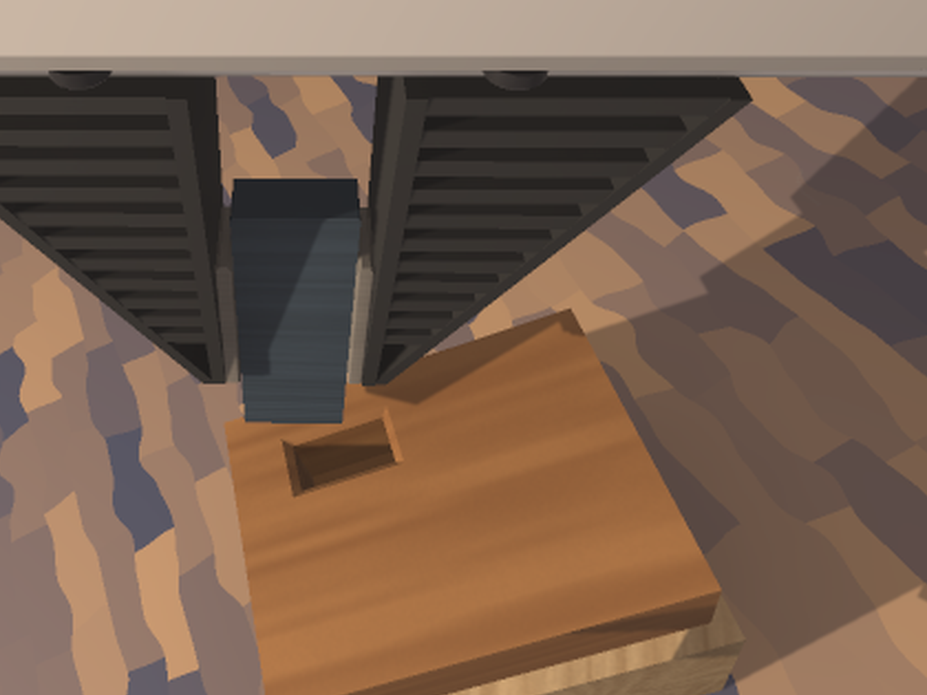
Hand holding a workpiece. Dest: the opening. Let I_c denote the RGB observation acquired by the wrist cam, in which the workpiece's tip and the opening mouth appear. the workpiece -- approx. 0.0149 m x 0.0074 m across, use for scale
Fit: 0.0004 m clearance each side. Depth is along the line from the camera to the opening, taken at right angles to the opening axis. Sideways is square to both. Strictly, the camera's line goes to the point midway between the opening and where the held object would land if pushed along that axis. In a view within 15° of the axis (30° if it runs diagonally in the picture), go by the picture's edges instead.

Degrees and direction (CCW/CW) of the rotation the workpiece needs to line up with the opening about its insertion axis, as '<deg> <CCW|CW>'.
11 CCW
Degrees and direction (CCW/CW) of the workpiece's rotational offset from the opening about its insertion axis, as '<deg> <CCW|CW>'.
11 CW
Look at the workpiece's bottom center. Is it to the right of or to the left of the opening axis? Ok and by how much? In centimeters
0.3 cm left
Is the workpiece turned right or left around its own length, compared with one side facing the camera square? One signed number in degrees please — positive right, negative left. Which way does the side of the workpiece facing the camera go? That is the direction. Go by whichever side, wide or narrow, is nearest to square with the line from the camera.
0
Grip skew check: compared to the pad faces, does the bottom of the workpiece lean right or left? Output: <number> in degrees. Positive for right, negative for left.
0
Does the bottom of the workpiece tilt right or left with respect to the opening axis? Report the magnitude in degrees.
17° left
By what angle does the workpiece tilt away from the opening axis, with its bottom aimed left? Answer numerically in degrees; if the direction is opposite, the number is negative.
17
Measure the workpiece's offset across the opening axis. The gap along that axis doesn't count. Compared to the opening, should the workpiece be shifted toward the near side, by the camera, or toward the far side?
Toward the near side, 6 mm.
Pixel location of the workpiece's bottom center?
[293, 403]
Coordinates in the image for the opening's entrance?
[340, 450]
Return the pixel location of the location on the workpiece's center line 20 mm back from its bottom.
[294, 321]
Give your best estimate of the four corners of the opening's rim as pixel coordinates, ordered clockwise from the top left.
[290, 443], [380, 413], [394, 458], [299, 487]
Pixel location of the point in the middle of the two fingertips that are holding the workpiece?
[294, 351]
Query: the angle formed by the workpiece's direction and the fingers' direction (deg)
0
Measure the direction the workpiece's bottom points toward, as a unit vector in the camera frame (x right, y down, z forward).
[0.01, 0.66, 0.75]
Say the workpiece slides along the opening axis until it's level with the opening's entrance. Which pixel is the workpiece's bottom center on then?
[309, 430]
